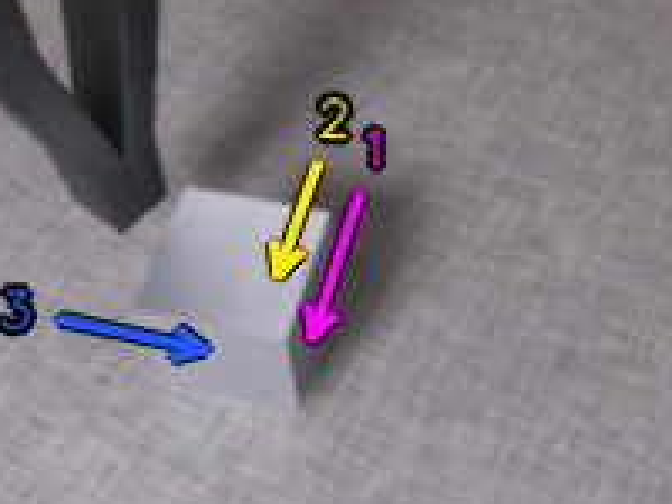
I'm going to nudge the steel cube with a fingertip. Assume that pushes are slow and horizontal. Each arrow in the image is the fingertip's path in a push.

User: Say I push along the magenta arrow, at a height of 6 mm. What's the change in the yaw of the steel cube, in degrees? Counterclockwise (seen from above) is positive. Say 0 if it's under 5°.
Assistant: -48

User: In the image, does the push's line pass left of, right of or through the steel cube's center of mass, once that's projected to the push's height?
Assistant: Right of it

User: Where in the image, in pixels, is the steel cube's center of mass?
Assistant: (244, 301)

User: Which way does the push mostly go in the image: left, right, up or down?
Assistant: down

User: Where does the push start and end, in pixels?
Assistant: From (359, 194) to (312, 337)
